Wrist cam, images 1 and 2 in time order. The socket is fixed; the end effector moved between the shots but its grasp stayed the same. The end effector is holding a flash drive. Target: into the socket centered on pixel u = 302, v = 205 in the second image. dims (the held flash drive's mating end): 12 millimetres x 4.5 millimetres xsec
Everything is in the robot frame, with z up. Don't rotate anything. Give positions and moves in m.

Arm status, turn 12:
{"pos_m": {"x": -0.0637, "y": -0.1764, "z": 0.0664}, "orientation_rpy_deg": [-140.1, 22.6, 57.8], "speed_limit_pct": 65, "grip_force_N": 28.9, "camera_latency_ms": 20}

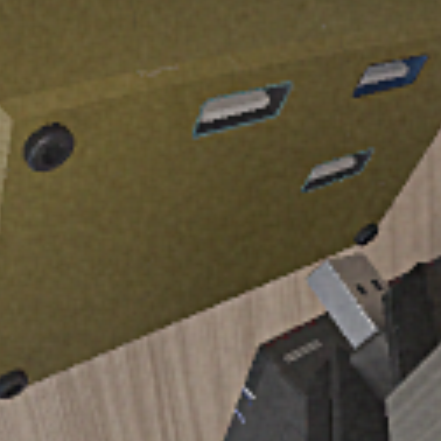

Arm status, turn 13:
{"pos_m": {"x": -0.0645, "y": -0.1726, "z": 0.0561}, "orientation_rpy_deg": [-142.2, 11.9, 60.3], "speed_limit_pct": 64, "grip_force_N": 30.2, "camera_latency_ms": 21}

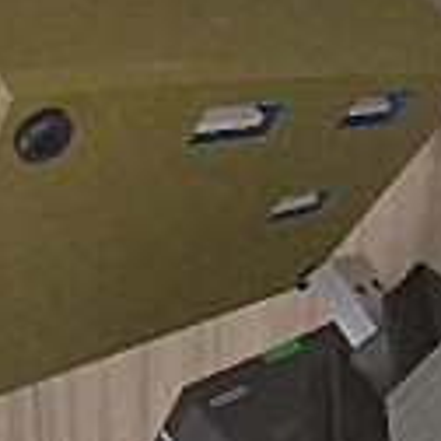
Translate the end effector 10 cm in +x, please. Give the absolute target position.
{"x": 0.0355, "y": -0.1726, "z": 0.0561}
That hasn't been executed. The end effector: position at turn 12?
{"x": -0.0637, "y": -0.1764, "z": 0.0664}
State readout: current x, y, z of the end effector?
{"x": -0.0645, "y": -0.1726, "z": 0.0561}
